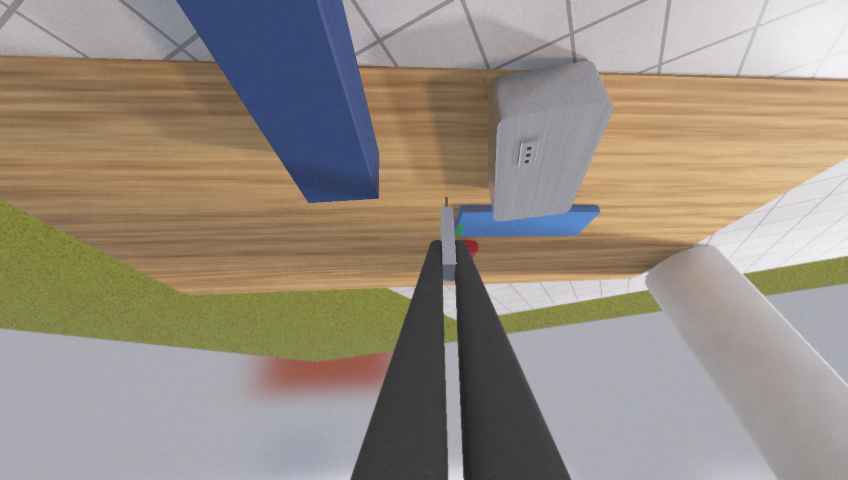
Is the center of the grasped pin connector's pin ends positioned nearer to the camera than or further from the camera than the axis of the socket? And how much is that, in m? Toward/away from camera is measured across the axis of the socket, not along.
further, 0.014 m
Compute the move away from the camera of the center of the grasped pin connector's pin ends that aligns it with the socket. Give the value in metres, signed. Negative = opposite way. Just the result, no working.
-0.014
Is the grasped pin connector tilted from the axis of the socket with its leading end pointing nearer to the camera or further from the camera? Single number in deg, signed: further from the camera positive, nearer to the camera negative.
15
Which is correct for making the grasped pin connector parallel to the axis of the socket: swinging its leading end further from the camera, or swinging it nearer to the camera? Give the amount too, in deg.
nearer, 15°
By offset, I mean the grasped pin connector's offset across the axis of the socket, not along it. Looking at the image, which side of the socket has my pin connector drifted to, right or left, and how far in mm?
Left, 34 mm
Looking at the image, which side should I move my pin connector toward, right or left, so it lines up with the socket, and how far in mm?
Right, 34 mm
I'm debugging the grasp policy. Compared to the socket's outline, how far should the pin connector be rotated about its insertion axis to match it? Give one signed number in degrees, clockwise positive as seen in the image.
-9°
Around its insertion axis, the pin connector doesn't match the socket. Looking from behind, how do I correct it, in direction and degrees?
Counter-clockwise by 9°
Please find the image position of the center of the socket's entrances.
(528, 155)
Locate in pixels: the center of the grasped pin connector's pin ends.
(446, 204)
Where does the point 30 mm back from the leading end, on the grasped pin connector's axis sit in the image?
(448, 263)
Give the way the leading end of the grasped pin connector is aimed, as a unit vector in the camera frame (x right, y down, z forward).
[0.00, -0.75, 0.67]
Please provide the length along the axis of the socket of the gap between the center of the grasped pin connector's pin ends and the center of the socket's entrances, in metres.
0.005 m
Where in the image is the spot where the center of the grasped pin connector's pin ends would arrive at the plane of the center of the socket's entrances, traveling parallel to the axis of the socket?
(445, 194)
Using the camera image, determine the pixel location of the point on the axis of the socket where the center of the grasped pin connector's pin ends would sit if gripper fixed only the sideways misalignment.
(531, 166)
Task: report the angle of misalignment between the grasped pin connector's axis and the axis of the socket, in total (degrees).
15°
